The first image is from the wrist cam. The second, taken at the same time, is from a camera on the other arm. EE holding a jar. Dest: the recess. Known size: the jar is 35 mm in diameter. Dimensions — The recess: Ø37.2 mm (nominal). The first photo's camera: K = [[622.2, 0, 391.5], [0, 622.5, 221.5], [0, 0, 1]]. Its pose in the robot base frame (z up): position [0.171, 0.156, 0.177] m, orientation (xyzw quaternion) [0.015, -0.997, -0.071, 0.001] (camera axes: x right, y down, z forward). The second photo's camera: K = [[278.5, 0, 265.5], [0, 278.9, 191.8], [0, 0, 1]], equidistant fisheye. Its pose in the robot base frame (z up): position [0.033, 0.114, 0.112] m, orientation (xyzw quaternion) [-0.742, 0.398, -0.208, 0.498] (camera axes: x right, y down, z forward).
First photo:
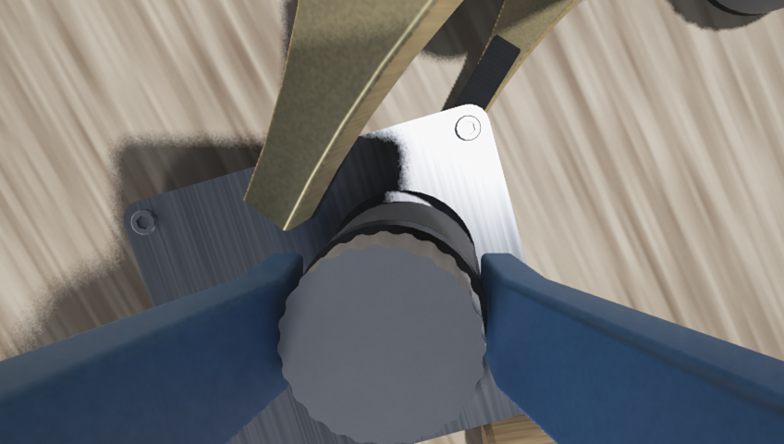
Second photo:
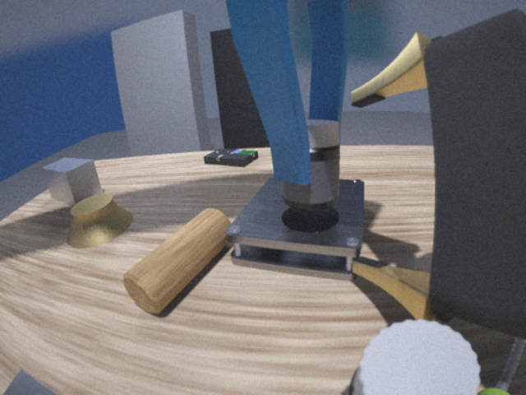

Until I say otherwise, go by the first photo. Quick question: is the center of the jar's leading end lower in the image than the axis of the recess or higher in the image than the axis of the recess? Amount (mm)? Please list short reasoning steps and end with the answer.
Leading end at (403, 274), recess at (402, 263)
Gap along the axis ≈ 11.0 mm
Pushed straight in, it lands at (403, 264)
Its miss has a component of 0.3 px toward the bottom of the picture
Scale that way ≈ 3.9 px/mm
Offset = 0.3 / 3.9 = 0.1 mm
So: lower, 0.1 mm

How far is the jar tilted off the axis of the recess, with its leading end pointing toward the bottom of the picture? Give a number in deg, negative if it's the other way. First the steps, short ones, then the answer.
Leading end at (403, 274)
30 mm back along its center line: (391, 313)
If it were straight, that would be at (406, 310)
The difference has a component of 3.1 px toward the bottom of the picture
At about 5.21 px/mm, that's 3.1 / 5.21 = 0.6 mm
Its rear end leans asin(0.6 / 30) = 1° that way, so its leading end points toward the top of the picture
So: -1

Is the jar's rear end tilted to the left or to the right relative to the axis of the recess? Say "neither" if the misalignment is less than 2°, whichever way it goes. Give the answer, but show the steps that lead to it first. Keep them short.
Leading end at (403, 274)
30 mm back along its center line: (391, 313)
If it were straight, that would be at (406, 310)
The difference has a component of 15.7 px to the left
At about 5.37 px/mm, that's 15.7 / 5.37 = 2.9 mm
Its rear end leans asin(2.9 / 30) = 6° that way, so its leading end points to the right
So: left
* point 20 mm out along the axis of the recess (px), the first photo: (404, 282)
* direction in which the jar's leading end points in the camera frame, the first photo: [0.10, -0.16, 0.98]
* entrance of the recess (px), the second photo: (310, 216)
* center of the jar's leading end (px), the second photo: (310, 201)
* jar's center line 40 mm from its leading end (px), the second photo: (309, 135)
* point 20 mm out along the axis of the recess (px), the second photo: (310, 187)
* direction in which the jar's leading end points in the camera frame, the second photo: [0.05, 0.94, 0.33]
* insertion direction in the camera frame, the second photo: [0.09, 0.90, 0.42]
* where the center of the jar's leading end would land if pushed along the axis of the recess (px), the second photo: (310, 216)

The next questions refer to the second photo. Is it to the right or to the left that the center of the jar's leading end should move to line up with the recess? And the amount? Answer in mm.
right, 0.1 mm

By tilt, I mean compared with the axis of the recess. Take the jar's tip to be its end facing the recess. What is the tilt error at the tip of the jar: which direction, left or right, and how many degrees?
Left, 2°

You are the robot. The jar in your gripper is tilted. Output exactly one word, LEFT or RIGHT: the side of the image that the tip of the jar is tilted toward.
LEFT
